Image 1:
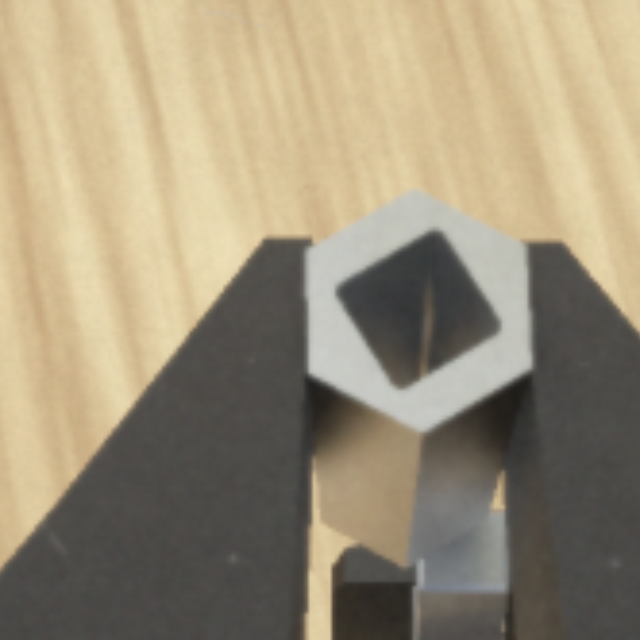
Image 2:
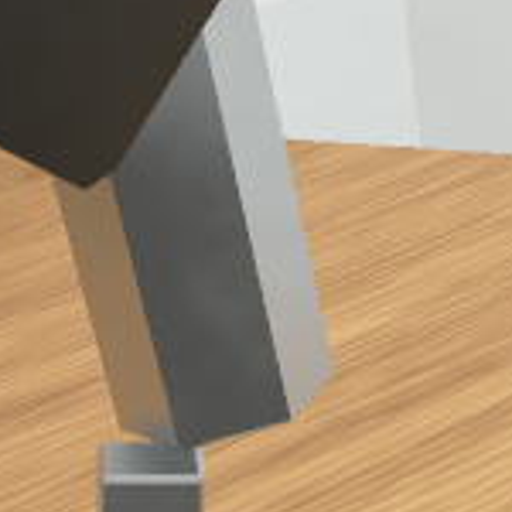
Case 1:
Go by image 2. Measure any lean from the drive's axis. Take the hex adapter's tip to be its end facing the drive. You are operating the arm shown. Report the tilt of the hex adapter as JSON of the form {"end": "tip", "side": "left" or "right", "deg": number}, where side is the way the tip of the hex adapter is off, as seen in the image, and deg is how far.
{"end": "tip", "side": "right", "deg": 15}

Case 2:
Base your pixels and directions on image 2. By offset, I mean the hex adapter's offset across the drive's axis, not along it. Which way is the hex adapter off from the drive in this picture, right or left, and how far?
Right, 4.6 mm

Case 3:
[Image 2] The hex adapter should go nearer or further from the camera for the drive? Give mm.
Nearer, 4.5 mm.

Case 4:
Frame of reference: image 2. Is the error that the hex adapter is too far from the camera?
Yes

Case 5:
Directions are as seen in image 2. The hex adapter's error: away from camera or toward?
Away from the camera.

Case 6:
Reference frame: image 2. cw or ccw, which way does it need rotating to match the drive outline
cw

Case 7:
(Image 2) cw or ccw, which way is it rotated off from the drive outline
ccw
